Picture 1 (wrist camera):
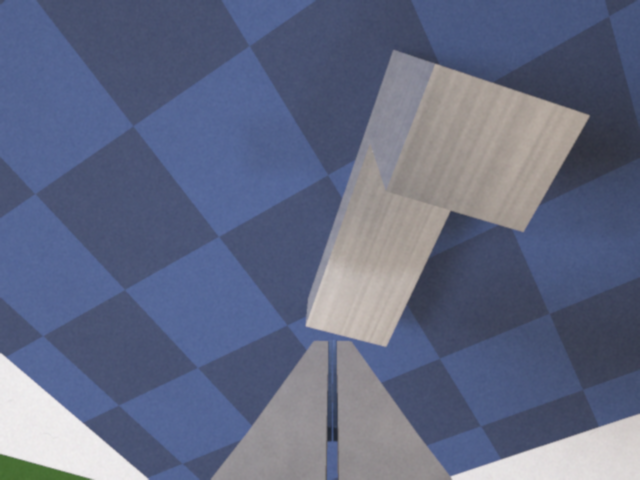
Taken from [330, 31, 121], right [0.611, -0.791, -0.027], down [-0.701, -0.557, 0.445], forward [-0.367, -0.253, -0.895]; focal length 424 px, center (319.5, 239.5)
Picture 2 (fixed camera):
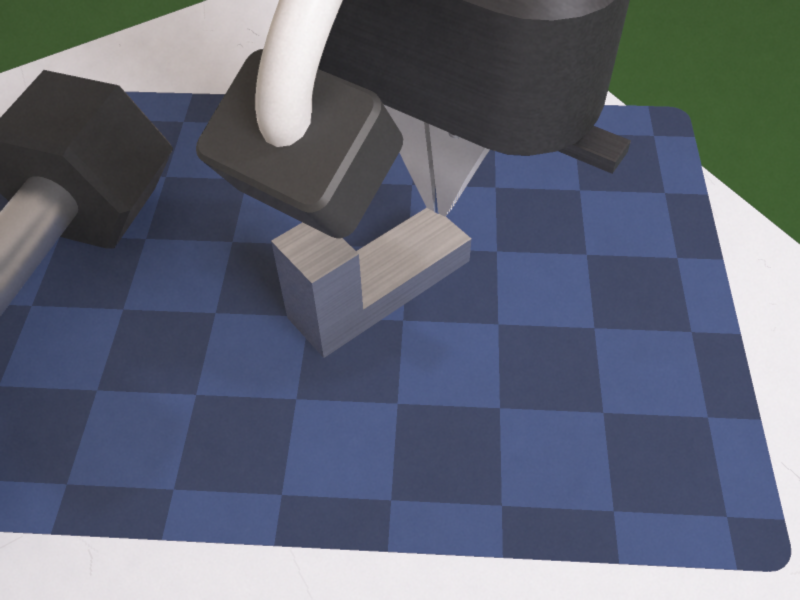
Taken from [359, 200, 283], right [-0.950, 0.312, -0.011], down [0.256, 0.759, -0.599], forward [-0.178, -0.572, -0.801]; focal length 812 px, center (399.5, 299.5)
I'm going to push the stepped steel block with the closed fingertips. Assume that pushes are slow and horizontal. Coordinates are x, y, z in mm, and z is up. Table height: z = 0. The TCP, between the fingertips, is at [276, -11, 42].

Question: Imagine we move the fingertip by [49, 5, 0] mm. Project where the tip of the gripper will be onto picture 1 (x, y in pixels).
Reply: [468, 179]

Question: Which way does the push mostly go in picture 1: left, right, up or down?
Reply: up

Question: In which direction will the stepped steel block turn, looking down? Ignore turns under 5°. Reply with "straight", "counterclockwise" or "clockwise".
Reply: straight

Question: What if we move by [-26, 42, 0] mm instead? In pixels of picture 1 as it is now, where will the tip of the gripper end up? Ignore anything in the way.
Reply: [126, 325]

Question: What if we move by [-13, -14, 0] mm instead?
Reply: [344, 403]

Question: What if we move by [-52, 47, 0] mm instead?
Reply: [64, 379]

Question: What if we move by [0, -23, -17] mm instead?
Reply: [395, 346]

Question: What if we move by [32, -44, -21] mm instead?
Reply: [524, 305]

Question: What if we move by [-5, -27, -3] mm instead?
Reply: [399, 398]

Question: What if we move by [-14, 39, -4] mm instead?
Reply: [167, 288]
